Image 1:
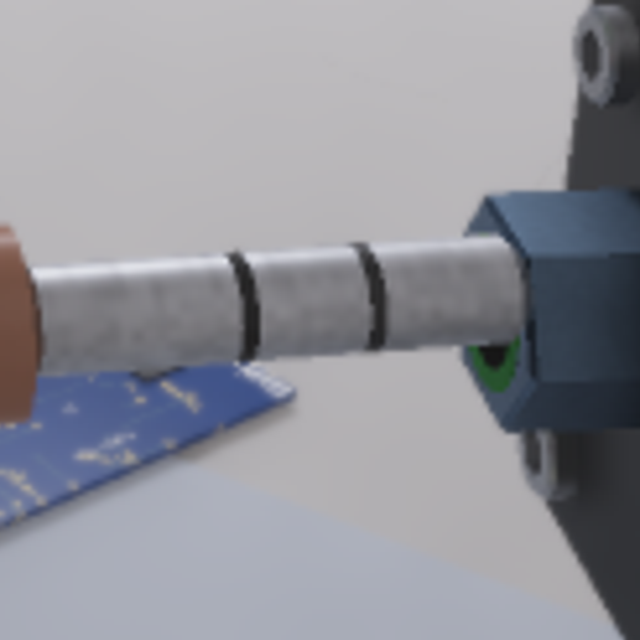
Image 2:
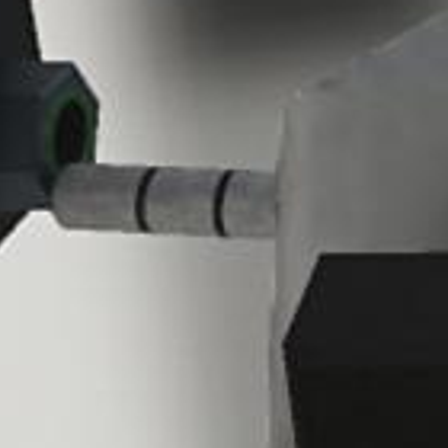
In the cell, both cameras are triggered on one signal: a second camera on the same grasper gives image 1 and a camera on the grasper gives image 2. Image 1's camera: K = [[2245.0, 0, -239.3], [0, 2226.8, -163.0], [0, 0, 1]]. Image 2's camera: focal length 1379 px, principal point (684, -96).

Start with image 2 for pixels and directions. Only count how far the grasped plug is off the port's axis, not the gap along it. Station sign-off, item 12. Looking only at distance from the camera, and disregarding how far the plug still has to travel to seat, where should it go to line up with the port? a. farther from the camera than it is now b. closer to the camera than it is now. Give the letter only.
a
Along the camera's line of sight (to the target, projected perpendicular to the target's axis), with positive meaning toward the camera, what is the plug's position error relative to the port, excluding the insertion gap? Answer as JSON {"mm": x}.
{"mm": 1}
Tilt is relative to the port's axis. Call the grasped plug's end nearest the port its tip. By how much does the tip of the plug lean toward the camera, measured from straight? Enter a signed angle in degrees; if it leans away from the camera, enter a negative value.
-3°
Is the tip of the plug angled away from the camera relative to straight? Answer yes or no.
yes
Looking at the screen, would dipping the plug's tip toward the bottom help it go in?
Yes
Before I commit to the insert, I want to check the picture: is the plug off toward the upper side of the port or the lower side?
It's off toward the lower side in the picture.
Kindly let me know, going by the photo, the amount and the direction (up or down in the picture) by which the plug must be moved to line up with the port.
Up, 6 mm
